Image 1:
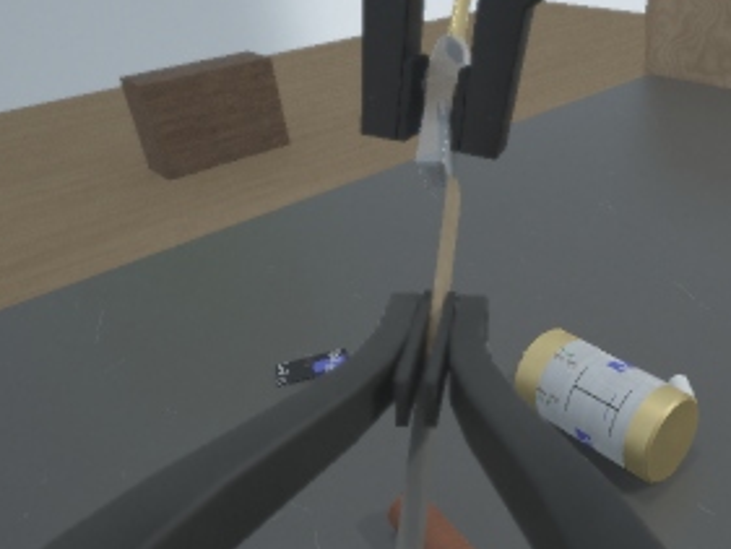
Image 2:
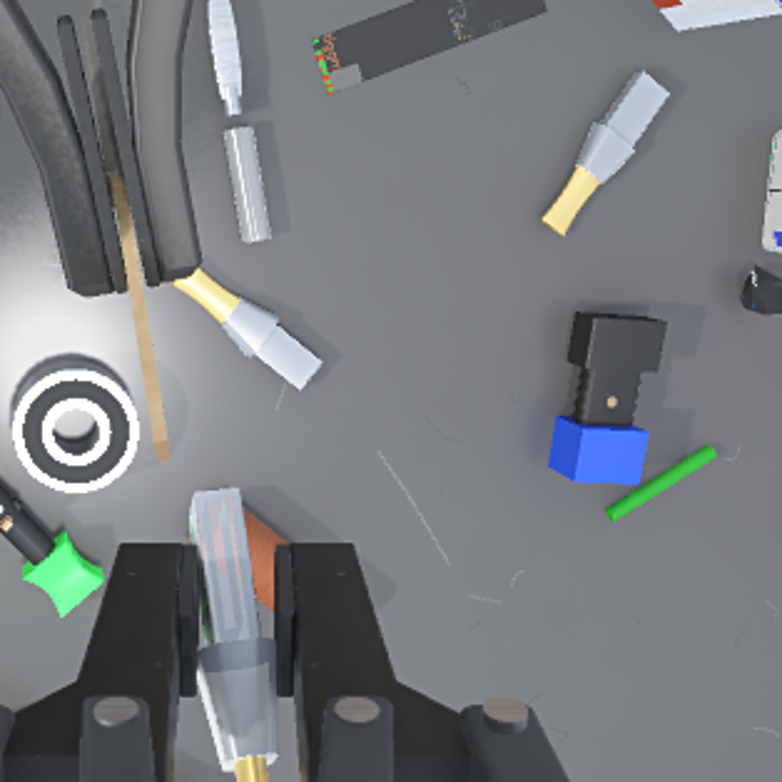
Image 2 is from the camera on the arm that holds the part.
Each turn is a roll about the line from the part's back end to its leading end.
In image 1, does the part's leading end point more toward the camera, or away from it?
toward
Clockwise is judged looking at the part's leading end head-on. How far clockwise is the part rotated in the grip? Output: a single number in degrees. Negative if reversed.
-5
